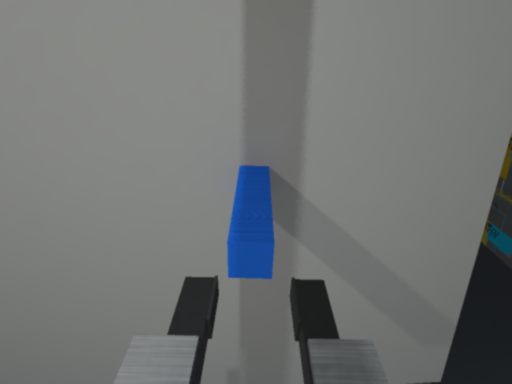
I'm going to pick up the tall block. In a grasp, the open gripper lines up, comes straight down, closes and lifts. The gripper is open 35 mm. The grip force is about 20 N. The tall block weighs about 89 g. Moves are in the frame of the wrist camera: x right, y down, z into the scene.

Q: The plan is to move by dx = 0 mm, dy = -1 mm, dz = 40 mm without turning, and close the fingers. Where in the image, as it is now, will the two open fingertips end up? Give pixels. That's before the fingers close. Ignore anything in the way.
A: [227, 261] and [283, 263]

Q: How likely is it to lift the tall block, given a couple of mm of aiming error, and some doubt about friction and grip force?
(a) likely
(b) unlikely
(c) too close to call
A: c
